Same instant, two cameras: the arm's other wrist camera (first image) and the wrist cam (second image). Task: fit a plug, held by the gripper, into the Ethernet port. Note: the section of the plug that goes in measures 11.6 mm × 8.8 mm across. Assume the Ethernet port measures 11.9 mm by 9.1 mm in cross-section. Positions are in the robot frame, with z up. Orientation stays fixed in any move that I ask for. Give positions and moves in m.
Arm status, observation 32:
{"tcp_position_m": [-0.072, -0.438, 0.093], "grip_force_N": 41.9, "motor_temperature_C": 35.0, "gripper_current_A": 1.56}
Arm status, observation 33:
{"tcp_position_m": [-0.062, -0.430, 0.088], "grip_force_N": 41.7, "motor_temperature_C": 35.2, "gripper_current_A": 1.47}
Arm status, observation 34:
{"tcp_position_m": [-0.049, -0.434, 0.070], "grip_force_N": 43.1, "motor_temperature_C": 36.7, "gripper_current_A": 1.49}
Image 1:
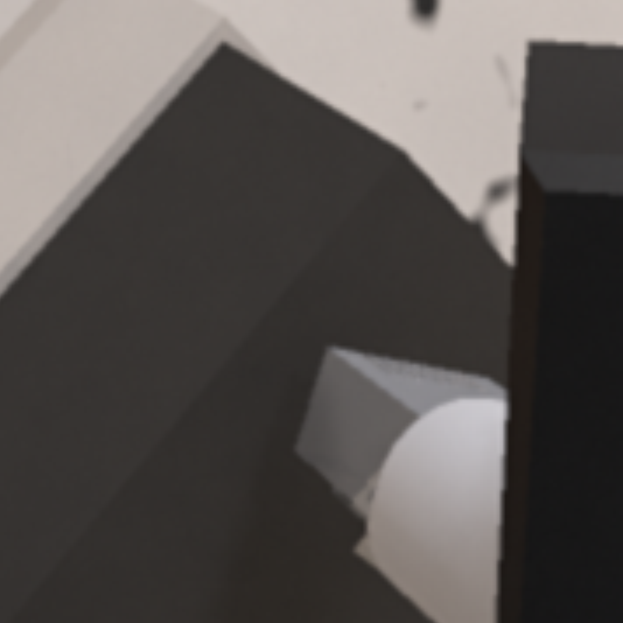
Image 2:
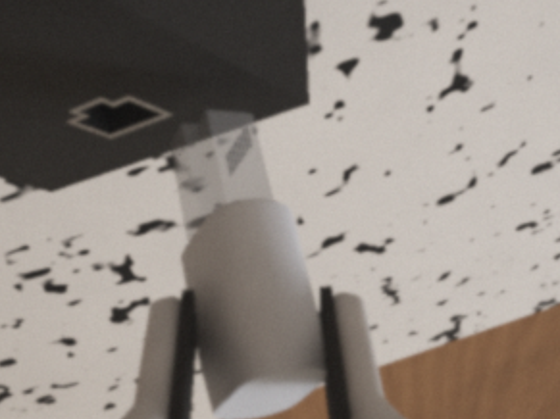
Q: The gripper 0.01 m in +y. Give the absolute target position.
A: [-0.049, -0.424, 0.070]
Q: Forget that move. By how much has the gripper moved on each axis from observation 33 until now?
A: [0.013, -0.004, -0.018]
